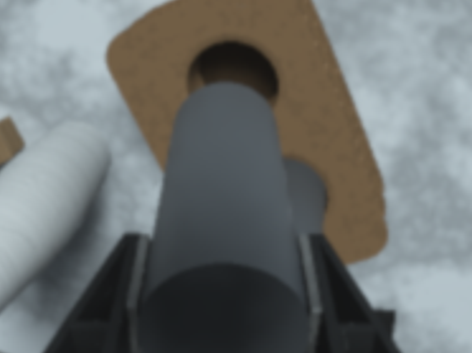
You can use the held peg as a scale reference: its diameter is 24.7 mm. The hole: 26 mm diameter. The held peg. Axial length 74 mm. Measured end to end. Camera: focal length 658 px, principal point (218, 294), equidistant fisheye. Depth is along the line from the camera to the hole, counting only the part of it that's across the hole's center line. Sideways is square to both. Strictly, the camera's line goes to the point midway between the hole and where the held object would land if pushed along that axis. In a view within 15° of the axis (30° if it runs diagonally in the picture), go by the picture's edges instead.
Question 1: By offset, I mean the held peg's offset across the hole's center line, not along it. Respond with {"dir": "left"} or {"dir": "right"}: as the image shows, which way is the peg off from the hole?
{"dir": "right"}

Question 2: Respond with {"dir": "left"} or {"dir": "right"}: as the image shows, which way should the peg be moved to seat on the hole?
{"dir": "left"}

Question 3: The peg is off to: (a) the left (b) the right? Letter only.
b

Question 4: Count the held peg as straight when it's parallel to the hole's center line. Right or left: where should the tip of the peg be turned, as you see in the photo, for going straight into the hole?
right
